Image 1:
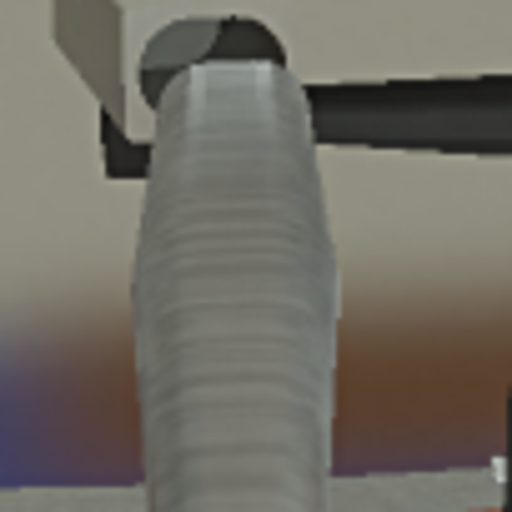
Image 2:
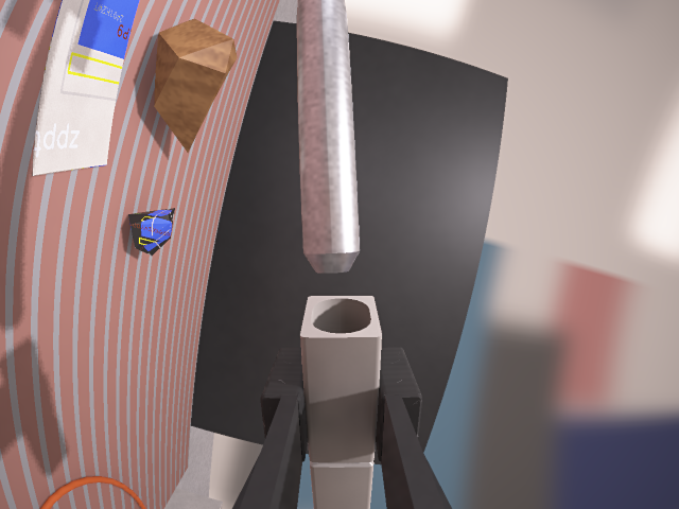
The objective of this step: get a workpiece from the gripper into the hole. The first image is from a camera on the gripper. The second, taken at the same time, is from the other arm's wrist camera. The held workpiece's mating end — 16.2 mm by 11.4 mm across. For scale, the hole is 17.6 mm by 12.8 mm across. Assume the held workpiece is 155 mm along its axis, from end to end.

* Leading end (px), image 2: [332, 270]

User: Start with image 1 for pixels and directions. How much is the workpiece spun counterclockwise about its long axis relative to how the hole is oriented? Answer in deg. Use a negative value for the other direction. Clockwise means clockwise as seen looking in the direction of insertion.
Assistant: 2

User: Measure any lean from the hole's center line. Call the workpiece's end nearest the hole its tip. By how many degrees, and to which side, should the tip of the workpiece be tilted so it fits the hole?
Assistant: 13° to the left
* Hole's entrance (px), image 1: [213, 70]
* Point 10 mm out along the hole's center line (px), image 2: [340, 270]

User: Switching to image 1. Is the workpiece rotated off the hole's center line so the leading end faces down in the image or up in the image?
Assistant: Up

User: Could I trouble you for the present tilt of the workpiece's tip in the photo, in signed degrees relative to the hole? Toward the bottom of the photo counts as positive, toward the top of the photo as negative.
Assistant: -2°
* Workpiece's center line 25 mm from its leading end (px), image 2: [327, 151]
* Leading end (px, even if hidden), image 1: [233, 103]
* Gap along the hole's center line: 10.0 mm
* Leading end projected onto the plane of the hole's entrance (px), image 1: [213, 85]
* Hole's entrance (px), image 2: [341, 314]
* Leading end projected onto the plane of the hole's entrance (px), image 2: [333, 314]
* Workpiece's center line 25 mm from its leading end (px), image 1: [233, 168]
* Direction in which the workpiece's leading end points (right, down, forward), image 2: [0.05, 1.00, 0.05]
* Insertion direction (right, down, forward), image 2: [0.01, 0.96, 0.28]

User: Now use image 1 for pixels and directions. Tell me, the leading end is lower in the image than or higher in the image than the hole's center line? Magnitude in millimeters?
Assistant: 1.7 mm lower

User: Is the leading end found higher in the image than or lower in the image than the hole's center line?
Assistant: Lower
